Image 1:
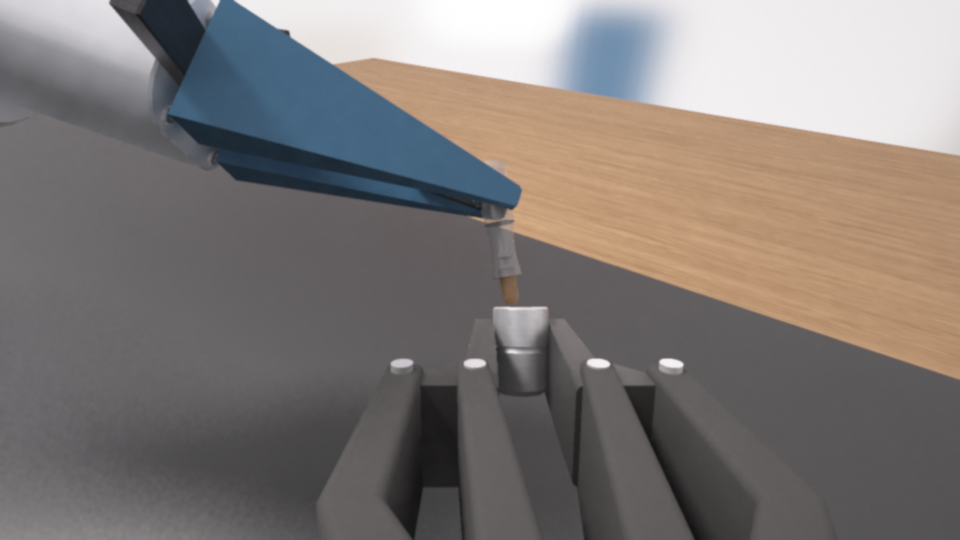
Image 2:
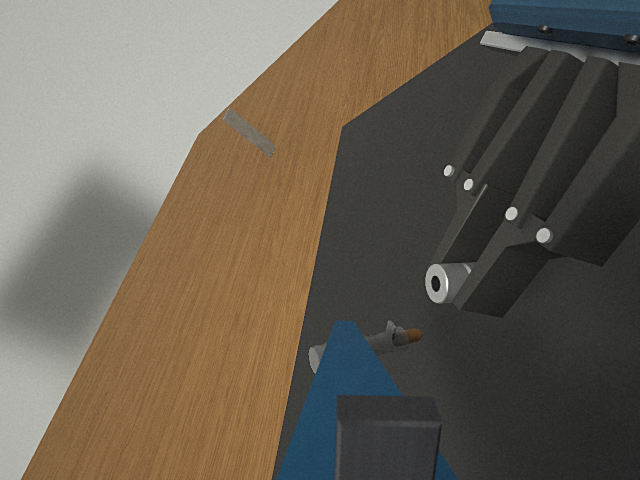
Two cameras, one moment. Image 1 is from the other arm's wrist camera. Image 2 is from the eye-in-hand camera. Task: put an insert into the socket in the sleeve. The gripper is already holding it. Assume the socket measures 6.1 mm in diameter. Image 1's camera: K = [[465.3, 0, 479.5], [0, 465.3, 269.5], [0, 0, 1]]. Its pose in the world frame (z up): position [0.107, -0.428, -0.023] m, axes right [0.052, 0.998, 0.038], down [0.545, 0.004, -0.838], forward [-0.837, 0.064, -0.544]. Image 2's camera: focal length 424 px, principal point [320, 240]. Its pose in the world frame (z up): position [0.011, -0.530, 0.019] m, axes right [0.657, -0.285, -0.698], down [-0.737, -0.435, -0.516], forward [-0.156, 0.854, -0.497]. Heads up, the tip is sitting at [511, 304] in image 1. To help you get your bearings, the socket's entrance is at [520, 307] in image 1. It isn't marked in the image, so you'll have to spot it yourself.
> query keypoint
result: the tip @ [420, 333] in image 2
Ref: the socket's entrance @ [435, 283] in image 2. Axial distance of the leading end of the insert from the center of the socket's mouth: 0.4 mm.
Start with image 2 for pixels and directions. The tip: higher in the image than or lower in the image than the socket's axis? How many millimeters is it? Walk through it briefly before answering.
Tip at [420, 333], socket at [435, 283]
Gap along the axis ≈ 0.4 mm
Pushed straight in, it lands at [421, 333]
Its miss has a component of 48.5 px toward the bottom of the picture
Scale that way ≈ 2.51 px/mm
Offset = 48.5 / 2.51 = 19.3 mm
Final answer: Lower, 19.3 mm

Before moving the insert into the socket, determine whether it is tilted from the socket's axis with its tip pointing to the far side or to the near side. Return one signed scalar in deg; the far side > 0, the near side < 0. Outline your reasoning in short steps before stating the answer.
If it were straight, the insert would be seen about 60° from end-on
It's seen about 55° from end-on
Its tail end leans 60 - 55 = 5° to the near side, so its tip points to the far side
Final answer: 5

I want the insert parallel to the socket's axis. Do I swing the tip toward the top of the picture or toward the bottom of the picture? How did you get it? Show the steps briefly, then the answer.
Tip at [420, 333]
30 mm back along its center line: [358, 349]
If it were straight, that would be at [353, 340]
The difference has a component of 9.0 px toward the bottom of the picture
At about 2.62 px/mm, that's 9.0 / 2.62 = 3.4 mm
Its tail end leans asin(3.4 / 30) = 7° that way, so its tip points toward the top of the picture
Final answer: Down

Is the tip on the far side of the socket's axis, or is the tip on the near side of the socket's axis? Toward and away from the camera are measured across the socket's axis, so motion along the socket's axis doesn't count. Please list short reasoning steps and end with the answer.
Image 2: tip at [420, 333], socket at [435, 283]
Image 1: tip at [511, 304], socket at [520, 307]
Let g be the gap along the axis, d the offset away from image 2's camera, and s the offset downward in image 2
s ≈ 19.3 mm
In image 2 it looks 8.1 mm out along the axis: 0.84 g + 0.54 d - 0.04 s = 8.1
In image 1 it looks -3.0 mm across the axis (right is positive): 0.7 d - 0.72 s = -3.0
Solving: g = 0.6 mm, d = 15.6 mm
Final answer: Far side
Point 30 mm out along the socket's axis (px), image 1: [520, 203]
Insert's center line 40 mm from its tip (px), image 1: [493, 190]
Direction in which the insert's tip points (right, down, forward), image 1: [0.15, 0.99, -0.08]
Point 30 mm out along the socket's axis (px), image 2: [365, 288]
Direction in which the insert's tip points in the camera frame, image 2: [0.90, -0.12, 0.42]
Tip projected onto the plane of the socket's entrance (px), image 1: [511, 305]

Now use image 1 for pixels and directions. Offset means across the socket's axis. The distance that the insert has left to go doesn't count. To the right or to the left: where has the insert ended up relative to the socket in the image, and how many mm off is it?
To the left, 2.8 mm

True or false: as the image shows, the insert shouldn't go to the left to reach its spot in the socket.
True
